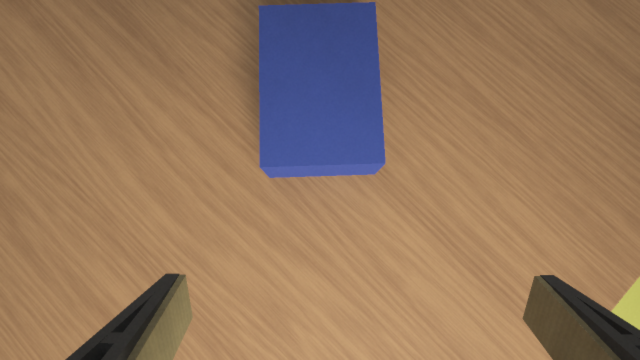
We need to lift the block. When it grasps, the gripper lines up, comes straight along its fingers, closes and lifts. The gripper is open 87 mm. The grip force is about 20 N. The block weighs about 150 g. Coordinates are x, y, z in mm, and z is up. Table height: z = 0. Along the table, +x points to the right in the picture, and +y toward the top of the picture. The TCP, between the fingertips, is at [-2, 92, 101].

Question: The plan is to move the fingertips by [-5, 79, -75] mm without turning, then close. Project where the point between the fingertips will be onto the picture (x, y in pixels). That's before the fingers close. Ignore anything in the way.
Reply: [328, 107]

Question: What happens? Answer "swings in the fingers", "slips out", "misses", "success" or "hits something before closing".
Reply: success

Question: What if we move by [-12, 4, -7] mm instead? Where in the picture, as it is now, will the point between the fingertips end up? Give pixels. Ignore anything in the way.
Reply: [312, 276]

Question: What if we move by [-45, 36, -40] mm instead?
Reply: [229, 181]

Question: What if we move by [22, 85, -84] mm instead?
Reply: [378, 104]

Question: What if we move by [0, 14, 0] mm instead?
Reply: [357, 240]

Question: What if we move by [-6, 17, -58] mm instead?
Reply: [328, 230]
